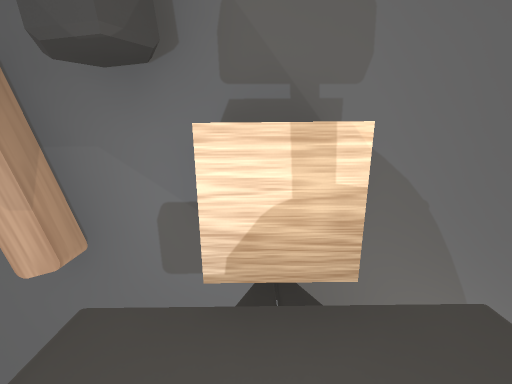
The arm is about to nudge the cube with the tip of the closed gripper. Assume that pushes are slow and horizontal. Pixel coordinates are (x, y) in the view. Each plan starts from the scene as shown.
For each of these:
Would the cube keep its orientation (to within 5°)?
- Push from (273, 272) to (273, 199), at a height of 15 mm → Yes
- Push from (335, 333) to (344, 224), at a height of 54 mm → No
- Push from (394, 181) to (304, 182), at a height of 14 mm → Yes
